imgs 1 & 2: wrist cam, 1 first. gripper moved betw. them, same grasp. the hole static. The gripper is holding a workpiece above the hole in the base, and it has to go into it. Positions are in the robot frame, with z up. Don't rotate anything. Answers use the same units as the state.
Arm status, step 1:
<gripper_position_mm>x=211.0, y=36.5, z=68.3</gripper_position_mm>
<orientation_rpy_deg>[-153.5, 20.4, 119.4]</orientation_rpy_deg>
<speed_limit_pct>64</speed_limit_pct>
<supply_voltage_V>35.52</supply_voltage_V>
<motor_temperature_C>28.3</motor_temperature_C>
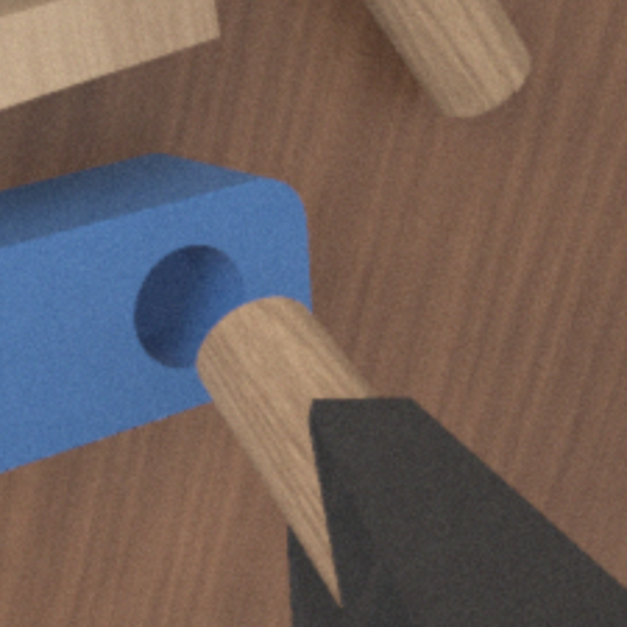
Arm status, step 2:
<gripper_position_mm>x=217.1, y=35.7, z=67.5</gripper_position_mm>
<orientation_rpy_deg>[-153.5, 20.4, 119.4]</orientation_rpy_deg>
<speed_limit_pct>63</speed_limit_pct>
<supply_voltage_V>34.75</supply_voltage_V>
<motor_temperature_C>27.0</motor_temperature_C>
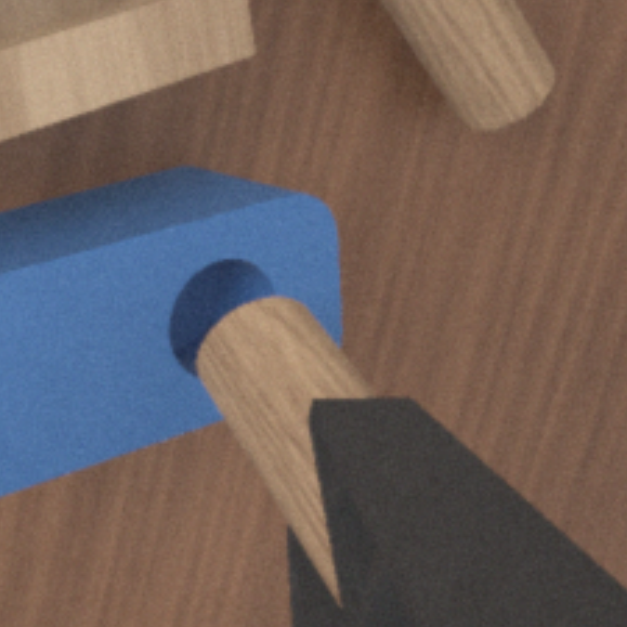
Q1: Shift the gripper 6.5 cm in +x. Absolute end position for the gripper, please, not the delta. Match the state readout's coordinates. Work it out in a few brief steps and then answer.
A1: Now at x=217.1, y=35.7, z=67.5
Move by x=65.0, y=0.0, z=0.0
x: 217.1 + 65.0 = 282.1
y: 35.7 + 0.0 = 35.7
z: 67.5 + 0.0 = 67.5
So: x=282.1, y=35.7, z=67.5
